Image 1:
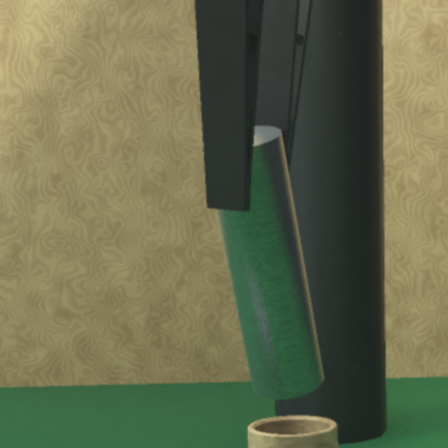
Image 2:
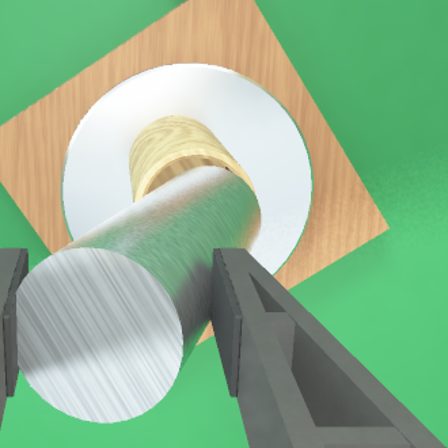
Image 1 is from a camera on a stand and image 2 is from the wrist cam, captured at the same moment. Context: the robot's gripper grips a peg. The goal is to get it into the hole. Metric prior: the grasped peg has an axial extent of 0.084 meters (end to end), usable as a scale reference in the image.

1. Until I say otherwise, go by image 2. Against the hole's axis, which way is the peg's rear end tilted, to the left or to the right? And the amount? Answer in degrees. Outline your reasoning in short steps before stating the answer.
Tip at [208, 218]
50 mm back along its center line: [155, 272]
If it were straight, that would be at [241, 290]
The difference has a component of 85.3 px to the left
At about 5.85 px/mm, that's 85.3 / 5.85 = 14.6 mm
Its rear end leans asin(14.6 / 50) = 17° that way, so its tip points to the right
Answer: 17 degrees left

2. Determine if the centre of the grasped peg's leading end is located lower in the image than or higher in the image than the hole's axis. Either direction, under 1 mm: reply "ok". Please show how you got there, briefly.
Tip at [208, 218], hole at [195, 209]
Gap along the axis ≈ 14.5 mm
Pushed straight in, it lands at [201, 204]
Its miss has a component of 5.4 px toward the top of the picture
Scale that way ≈ 3.95 px/mm
Offset = 5.4 / 3.95 = 1.4 mm
Answer: higher

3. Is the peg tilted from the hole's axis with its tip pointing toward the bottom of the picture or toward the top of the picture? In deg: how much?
3 degrees down
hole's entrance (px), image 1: [292, 425]
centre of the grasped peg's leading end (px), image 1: [288, 382]
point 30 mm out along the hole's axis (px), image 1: [289, 337]
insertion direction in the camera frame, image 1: [0.01, 0.97, 0.24]
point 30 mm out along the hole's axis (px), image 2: [210, 242]
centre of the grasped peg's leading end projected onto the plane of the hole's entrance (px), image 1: [289, 424]

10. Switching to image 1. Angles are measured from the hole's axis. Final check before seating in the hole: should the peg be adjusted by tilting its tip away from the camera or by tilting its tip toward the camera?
It should be adjusted by tilting its tip 15° toward the camera.
